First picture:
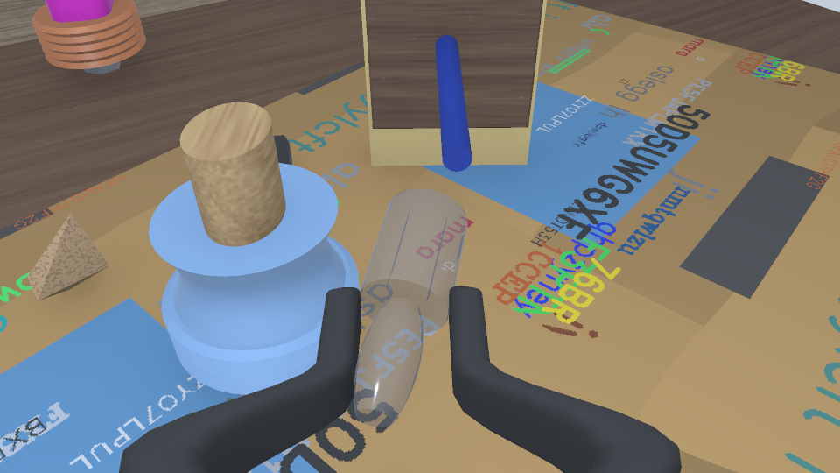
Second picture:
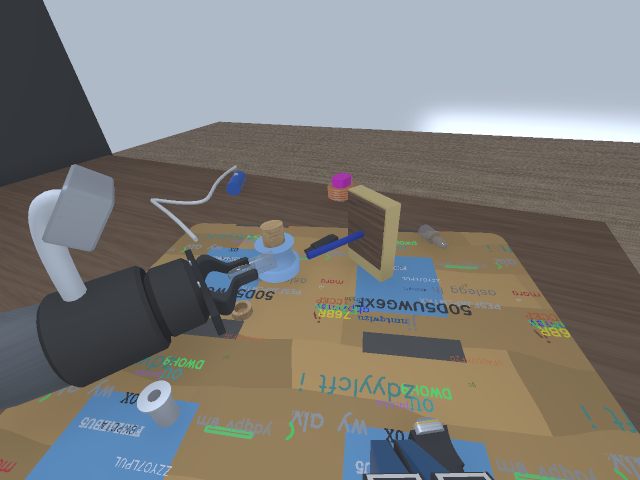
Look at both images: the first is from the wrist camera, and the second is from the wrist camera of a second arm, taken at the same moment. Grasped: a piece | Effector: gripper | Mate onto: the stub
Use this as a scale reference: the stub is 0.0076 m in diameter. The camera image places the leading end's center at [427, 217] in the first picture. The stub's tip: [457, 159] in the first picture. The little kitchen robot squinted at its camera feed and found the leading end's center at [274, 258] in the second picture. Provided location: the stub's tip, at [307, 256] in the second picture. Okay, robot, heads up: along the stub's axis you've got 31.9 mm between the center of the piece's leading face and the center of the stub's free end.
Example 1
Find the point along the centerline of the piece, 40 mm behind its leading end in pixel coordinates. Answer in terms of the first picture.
[381, 388]
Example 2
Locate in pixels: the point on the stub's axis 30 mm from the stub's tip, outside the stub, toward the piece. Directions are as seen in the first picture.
[464, 234]
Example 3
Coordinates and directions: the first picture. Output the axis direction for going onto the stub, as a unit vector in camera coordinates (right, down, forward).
[-0.01, -0.64, 0.77]
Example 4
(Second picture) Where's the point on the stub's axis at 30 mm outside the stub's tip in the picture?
[280, 267]
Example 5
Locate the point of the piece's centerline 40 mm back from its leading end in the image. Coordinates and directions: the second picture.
[234, 274]
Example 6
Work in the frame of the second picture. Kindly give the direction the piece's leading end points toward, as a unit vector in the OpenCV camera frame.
[0.92, -0.35, 0.18]
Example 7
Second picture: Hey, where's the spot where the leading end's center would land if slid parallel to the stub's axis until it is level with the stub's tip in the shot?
[303, 247]
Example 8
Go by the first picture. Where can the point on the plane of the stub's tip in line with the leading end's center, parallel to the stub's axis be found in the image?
[425, 137]
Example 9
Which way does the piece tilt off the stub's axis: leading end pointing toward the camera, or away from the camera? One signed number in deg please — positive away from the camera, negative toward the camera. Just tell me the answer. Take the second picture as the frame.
-15
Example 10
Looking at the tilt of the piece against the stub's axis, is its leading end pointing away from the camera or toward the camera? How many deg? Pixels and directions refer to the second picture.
toward, 15°
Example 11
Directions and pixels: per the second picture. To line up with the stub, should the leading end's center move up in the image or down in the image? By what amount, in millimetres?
down, 10.0 mm
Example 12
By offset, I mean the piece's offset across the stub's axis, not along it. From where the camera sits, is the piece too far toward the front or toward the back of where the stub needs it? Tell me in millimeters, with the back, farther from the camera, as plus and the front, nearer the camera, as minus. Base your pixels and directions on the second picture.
+2.3 mm
